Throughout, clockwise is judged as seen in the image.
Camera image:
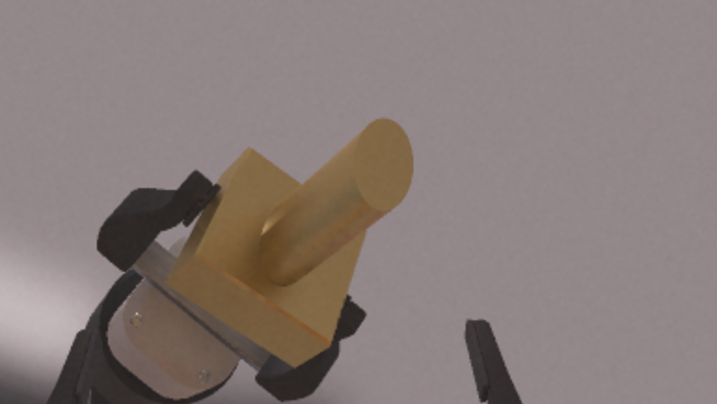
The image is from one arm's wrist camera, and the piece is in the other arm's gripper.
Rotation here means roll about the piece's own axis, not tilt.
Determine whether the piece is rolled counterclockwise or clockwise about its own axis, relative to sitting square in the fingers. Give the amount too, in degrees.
counterclockwise, 9°
